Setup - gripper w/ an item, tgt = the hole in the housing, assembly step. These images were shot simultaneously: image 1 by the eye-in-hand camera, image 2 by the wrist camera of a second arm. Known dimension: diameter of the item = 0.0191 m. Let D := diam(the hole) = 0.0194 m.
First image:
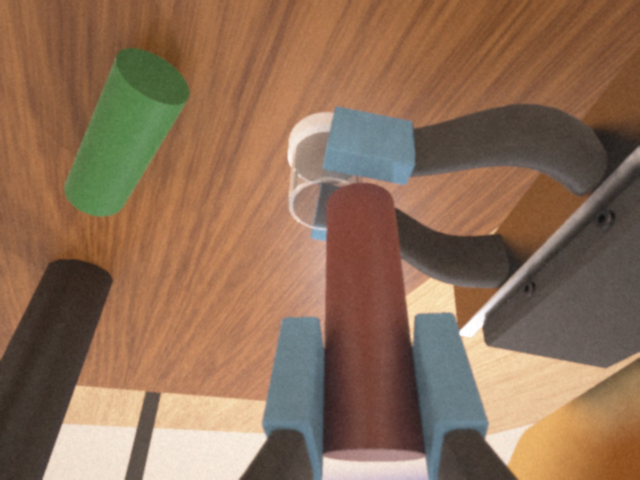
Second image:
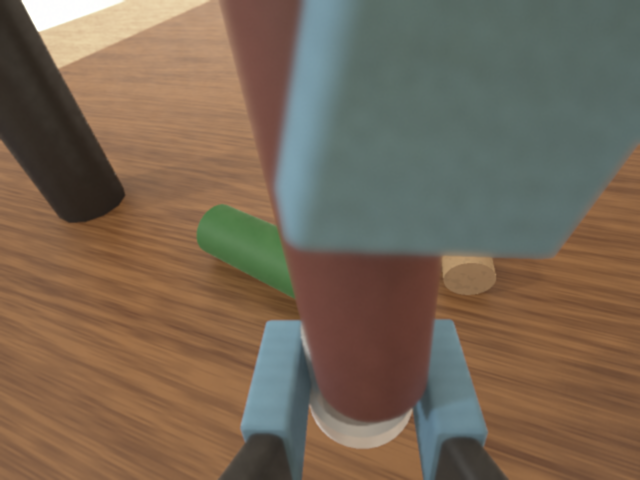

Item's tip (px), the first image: [360, 206]
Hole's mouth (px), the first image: [326, 206]
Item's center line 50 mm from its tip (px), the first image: [370, 390]
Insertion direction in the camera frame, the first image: [0.01, -0.78, 0.62]
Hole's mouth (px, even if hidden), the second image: [357, 322]
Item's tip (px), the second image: [370, 365]
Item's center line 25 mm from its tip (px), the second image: [363, 261]
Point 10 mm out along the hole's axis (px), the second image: [355, 287]
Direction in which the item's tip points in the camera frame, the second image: [0.12, 0.76, 0.64]
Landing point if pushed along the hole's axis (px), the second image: [370, 367]
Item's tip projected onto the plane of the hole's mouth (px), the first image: [360, 205]

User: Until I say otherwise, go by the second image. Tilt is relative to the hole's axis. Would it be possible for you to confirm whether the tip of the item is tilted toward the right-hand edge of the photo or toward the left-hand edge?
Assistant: It is tilted toward the right-hand edge.

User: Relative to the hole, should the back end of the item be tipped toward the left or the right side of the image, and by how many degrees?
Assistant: Toward the right side, 2 degrees

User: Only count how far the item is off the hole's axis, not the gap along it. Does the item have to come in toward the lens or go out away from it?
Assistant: out

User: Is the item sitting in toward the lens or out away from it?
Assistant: in
